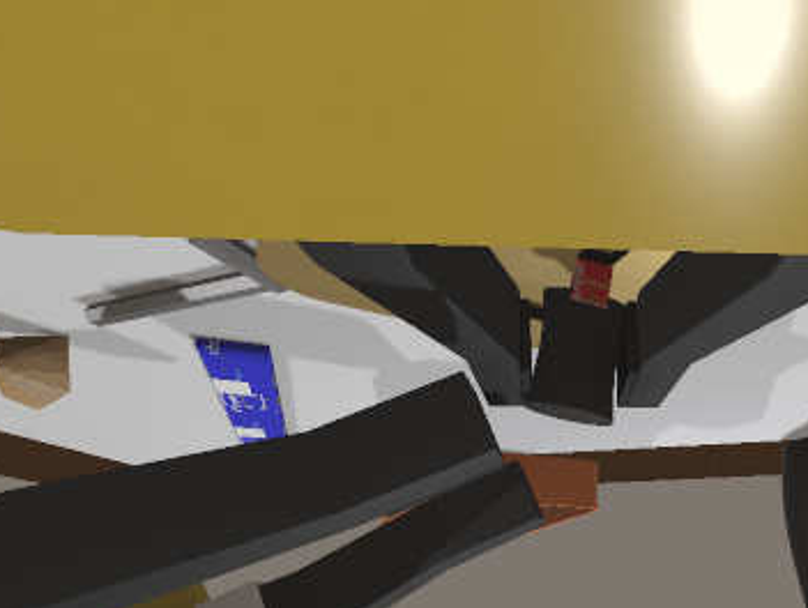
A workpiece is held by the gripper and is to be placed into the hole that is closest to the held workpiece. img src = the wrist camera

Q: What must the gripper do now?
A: Swing the workpiece's tail end 9° right and 6° to the far side, pivoting on its leading end. Turn it 19° clockwise, as seen from its tail end. Move the workpiece 3 mm right and 6 mm to the near side. Then slide it straight in.

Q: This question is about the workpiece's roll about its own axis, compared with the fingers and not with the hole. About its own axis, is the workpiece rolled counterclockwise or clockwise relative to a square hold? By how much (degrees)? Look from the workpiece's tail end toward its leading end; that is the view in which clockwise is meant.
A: Hard to tell from this view: probably between 27° clockwise and 1° counterclockwise. I'd look again from closer, or from another side.

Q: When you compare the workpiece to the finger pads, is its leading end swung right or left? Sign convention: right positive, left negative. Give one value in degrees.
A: +9

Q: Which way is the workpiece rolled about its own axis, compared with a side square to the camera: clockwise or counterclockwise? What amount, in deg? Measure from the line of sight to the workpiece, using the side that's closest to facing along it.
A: Hard to tell from this view: probably between 31° clockwise and 3° clockwise. A closer look or another angle would help.
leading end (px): [592, 271]
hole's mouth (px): [603, 253]
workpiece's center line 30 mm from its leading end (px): [572, 388]
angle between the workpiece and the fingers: 85°
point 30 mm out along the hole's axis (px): [605, 380]
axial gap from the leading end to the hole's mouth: 1 mm
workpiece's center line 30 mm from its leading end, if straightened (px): [593, 394]
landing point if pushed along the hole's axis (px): [592, 267]
